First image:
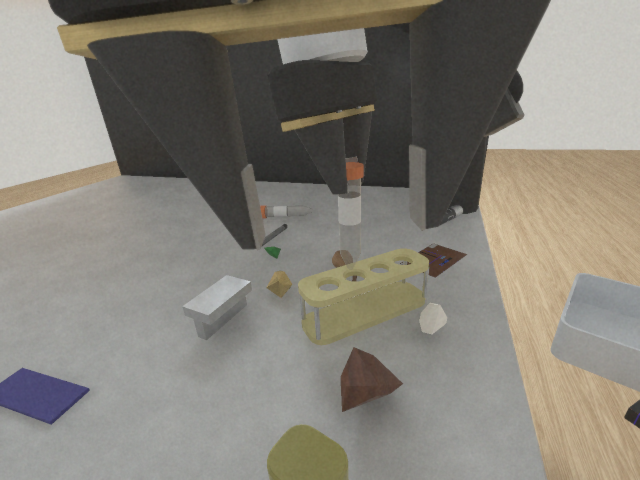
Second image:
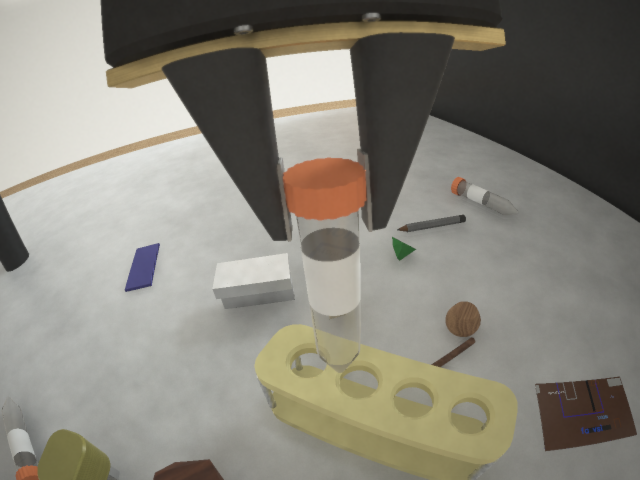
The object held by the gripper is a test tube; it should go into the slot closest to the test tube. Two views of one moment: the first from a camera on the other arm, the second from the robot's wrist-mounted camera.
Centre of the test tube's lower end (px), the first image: (350,268)
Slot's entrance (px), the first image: (355,274)
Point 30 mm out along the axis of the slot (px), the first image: (354,248)
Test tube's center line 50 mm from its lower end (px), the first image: (349,221)
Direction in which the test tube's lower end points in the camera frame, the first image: [0.05, 0.90, 0.43]
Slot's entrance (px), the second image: (359,379)
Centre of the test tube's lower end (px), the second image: (340,368)
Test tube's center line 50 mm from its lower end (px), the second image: (334,298)
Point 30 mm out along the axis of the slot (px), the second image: (359,345)
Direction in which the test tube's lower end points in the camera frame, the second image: [0.11, 0.83, 0.54]
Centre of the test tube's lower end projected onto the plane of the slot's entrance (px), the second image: (340,381)
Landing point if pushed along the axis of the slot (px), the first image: (350,279)

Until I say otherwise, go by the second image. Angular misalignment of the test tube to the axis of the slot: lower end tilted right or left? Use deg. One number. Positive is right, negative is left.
0

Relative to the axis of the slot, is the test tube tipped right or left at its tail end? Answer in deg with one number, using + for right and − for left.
0

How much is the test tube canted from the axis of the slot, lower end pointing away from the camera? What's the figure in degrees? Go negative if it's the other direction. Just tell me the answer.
0

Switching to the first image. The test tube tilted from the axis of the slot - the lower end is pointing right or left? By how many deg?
0°

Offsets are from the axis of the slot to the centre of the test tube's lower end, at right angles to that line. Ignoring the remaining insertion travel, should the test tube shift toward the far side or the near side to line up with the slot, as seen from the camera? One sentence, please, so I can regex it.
It should shift toward the far side.

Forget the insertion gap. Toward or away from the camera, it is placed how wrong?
Too much toward the camera
